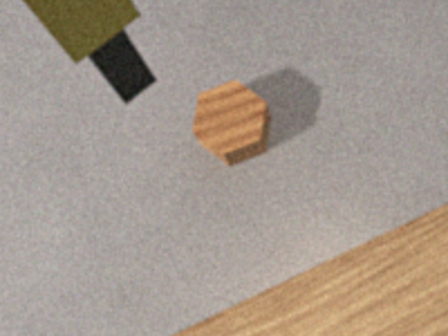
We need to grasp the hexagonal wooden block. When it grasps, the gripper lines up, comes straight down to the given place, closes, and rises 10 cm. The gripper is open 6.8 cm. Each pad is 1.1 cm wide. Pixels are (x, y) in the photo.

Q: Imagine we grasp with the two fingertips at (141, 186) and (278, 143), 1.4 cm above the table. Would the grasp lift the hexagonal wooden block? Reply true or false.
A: false
